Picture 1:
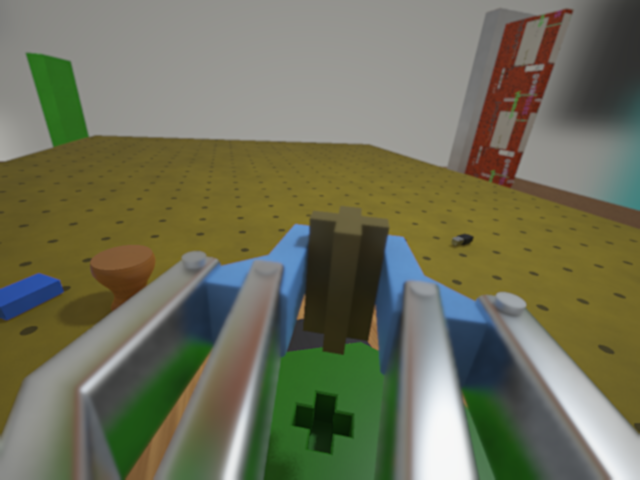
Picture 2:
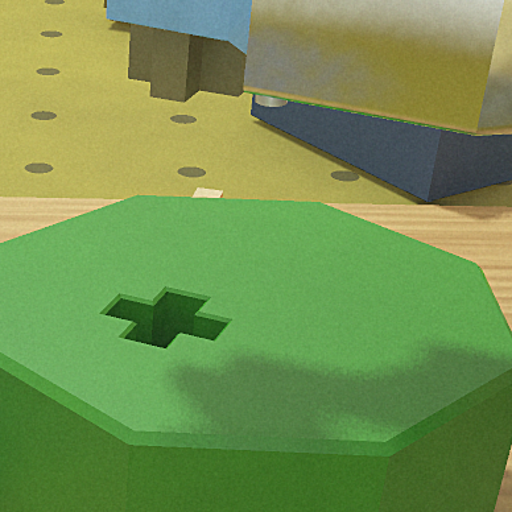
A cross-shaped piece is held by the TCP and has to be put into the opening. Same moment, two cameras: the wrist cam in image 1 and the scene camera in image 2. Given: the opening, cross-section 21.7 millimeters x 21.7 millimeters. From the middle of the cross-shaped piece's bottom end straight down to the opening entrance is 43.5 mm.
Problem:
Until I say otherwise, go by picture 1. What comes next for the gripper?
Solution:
It's lined up and straight, so guide it straight in.

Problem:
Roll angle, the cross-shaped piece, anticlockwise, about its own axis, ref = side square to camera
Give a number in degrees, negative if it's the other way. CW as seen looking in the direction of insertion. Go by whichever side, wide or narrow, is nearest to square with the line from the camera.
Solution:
0
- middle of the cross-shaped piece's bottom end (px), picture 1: (335, 329)
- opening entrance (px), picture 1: (323, 419)
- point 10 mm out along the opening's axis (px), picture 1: (325, 401)
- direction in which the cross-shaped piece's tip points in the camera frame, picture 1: [-0.06, 0.91, 0.42]
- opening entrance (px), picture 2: (166, 316)
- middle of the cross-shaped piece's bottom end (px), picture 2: (188, 82)
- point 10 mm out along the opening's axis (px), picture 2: (169, 267)
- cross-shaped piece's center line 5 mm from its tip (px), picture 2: (191, 52)
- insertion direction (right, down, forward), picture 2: [-0.02, 0.81, 0.59]
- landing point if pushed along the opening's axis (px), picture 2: (170, 315)
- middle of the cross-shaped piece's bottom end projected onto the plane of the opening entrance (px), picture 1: (324, 421)

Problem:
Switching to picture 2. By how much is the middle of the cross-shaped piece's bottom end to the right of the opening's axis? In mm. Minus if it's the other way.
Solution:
0.8

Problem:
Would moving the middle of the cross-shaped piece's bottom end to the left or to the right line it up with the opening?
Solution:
left

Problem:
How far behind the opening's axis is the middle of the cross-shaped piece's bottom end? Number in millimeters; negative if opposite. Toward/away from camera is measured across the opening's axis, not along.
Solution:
0.4
